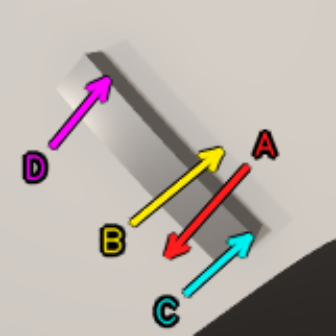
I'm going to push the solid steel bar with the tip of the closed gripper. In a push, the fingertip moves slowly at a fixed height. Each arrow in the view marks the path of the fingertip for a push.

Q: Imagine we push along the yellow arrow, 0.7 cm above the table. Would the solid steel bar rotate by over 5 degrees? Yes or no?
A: Yes
